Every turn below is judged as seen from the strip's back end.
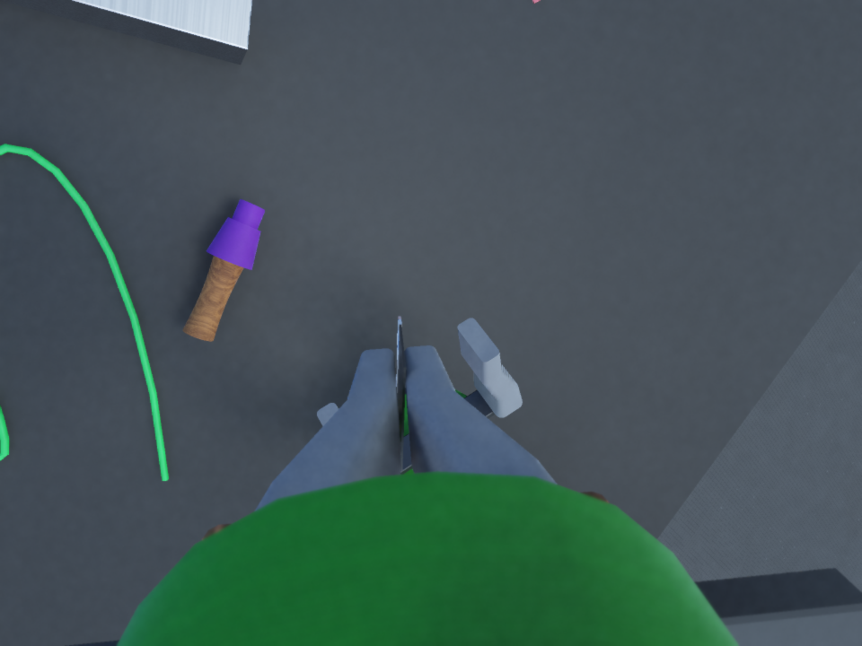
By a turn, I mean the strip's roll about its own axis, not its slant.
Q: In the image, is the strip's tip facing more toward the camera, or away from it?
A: away

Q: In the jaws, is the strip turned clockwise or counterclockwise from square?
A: clockwise
